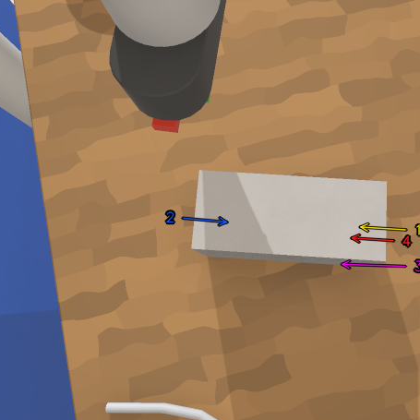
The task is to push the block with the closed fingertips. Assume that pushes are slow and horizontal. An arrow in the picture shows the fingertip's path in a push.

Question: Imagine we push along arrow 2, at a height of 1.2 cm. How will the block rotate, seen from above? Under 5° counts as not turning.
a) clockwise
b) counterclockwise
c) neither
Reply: c
